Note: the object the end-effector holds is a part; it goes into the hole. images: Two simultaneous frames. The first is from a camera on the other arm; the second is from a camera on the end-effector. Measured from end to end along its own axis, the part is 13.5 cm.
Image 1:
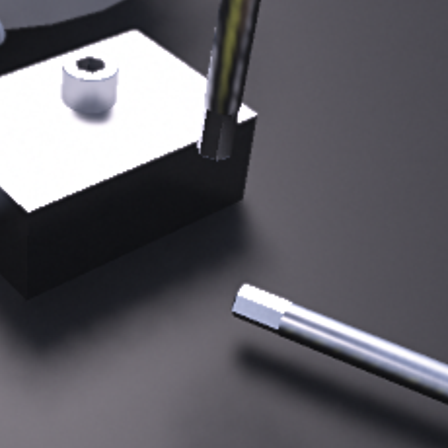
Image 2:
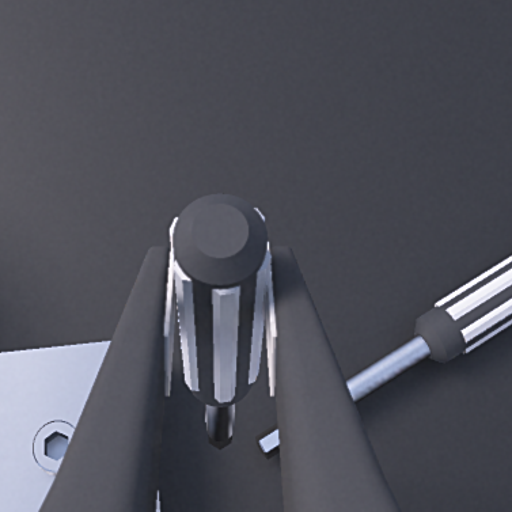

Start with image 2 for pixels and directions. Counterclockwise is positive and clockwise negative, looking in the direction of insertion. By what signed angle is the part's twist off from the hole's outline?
-6.8°

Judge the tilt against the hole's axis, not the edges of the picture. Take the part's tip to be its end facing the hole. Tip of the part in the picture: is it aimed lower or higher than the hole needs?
lower

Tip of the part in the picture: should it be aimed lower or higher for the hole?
higher

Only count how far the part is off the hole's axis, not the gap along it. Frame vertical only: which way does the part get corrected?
Toward the bottom

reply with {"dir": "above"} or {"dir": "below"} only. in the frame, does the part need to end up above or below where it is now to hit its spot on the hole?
{"dir": "below"}

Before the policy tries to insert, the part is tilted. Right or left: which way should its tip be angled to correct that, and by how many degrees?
Left, 3.1 degrees

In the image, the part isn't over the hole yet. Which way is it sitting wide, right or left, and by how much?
Right, 41.9 mm

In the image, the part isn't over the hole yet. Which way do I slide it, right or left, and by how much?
Left, 41.9 mm

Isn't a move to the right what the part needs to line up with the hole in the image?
No
